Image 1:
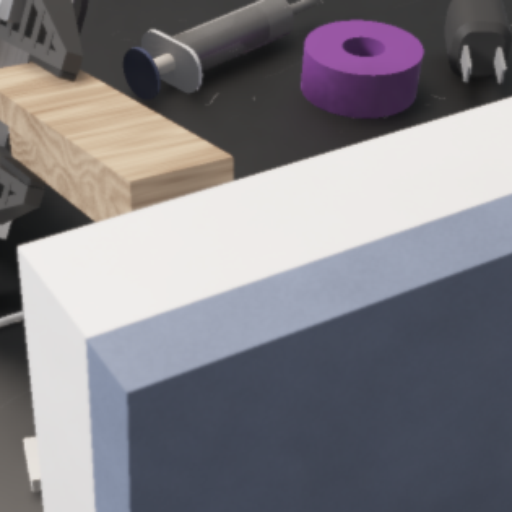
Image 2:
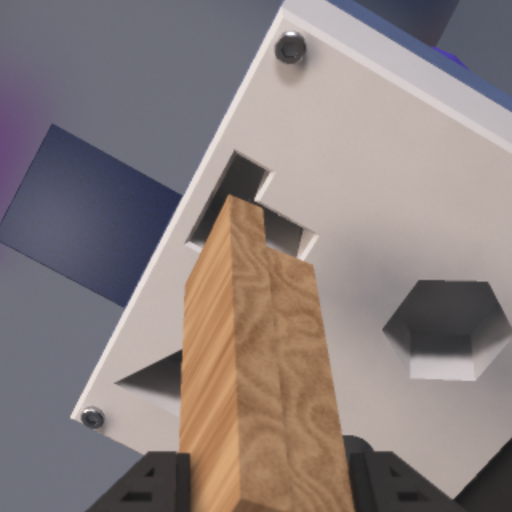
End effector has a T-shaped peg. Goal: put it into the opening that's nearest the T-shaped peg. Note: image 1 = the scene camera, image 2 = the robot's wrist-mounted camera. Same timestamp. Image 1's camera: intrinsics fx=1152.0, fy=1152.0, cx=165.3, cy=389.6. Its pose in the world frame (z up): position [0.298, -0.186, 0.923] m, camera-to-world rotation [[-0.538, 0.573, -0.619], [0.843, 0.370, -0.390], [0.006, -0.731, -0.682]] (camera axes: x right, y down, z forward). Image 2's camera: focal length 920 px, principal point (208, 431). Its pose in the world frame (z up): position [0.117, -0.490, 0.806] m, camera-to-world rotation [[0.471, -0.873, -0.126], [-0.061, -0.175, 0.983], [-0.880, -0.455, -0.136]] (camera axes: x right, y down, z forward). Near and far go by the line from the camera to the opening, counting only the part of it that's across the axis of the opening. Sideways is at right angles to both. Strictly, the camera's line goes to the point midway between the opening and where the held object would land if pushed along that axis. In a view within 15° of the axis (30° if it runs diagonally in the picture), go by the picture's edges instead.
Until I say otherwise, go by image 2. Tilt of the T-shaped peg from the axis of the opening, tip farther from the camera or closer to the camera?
closer
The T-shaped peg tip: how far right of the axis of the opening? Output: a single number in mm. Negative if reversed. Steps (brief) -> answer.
Tip at (256, 260), opening at (258, 226)
Gap along the axis ≈ 16.6 mm
Pushed straight in, it lands at (265, 230)
Its miss has a component of 7.9 px right
Scale that way ≈ 4.33 px/mm
Offset = 7.9 / 4.33 = 1.8 mm
Final answer: 1.8
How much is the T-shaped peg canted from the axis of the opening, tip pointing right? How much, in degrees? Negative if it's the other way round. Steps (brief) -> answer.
Tip at (256, 260)
50 mm back along its center line: (267, 405)
If it were straight, that would be at (218, 383)
The difference has a component of 54.2 px right
At about 5.73 px/mm, that's 54.2 / 5.73 = 9.5 mm
Its back end leans asin(9.5 / 50) = 11° that way, so its tip points left
Final answer: -11
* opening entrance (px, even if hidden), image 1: (226, 258)
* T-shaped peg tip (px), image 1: (184, 223)
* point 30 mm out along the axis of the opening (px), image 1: (153, 183)
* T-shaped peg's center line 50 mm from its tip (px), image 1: (82, 152)
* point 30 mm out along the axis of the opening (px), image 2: (239, 284)
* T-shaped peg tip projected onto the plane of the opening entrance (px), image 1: (225, 266)
